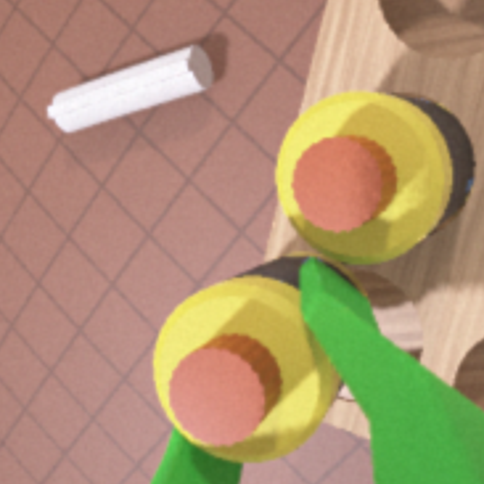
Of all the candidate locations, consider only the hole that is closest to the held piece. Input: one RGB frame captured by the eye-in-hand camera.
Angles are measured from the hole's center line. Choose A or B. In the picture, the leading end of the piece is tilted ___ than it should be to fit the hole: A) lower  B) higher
A
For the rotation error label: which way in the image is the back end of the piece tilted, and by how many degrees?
Right, 8°
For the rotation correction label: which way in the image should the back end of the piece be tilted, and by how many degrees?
Left, 8°
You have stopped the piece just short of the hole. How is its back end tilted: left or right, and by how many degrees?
Right, 8°
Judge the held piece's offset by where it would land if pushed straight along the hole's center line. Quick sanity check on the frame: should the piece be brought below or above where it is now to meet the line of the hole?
Below
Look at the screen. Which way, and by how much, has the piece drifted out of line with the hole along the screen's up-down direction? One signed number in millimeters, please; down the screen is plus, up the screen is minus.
-6 mm
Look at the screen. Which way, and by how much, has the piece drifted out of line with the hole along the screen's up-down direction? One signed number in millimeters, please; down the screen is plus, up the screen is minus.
-6 mm
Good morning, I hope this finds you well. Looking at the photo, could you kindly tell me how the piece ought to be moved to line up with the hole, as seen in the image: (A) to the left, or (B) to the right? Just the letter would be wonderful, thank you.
B
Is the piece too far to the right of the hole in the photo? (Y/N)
N
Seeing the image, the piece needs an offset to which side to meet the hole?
The right
